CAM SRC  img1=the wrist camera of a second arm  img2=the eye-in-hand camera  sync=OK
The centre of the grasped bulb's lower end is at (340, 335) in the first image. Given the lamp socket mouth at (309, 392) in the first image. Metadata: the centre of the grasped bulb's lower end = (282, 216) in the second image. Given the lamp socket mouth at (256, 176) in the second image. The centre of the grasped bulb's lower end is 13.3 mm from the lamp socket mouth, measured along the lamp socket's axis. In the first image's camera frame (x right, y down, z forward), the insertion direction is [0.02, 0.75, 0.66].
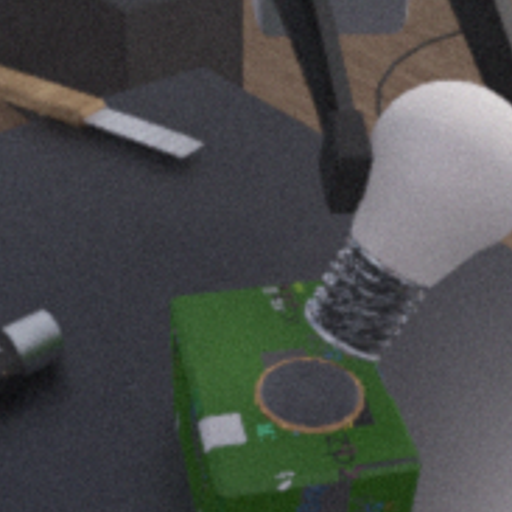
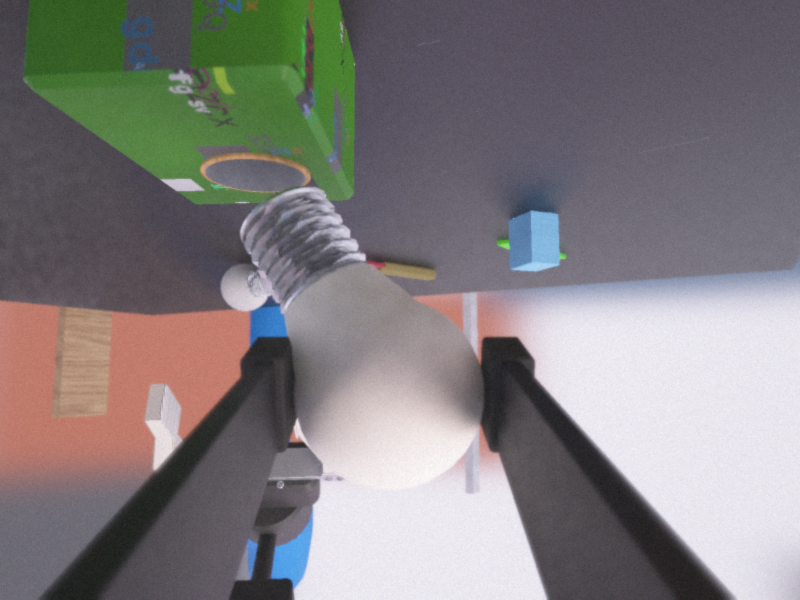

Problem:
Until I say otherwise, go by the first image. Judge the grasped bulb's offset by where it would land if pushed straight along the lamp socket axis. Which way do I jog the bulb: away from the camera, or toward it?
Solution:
toward

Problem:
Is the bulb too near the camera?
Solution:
No

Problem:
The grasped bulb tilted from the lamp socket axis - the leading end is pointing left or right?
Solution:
left

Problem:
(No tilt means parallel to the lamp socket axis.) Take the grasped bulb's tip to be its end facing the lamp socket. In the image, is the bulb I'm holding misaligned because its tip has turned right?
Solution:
No

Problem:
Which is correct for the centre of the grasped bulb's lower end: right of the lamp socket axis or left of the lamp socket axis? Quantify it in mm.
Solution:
right, 7.0 mm

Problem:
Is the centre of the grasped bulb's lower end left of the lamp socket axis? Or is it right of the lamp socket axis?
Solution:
right

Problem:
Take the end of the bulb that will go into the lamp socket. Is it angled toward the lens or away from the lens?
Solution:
Toward the lens

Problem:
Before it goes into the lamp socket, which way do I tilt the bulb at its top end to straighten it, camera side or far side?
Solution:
Camera side
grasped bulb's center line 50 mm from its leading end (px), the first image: (441, 182)
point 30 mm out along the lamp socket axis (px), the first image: (316, 304)
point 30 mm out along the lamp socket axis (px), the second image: (253, 282)
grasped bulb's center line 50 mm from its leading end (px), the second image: (379, 375)
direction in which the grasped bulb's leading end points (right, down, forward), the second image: [-0.52, -0.81, 0.28]
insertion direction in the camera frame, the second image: [0.00, -0.99, 0.12]
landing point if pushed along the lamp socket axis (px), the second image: (283, 167)
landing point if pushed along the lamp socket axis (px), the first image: (337, 372)

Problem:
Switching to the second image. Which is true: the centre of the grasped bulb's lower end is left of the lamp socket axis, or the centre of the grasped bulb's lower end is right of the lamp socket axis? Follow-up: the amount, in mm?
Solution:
right, 7.3 mm

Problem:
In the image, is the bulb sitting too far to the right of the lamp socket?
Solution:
Yes

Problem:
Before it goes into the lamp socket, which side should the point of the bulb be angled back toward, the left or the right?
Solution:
It should be angled back toward the right.
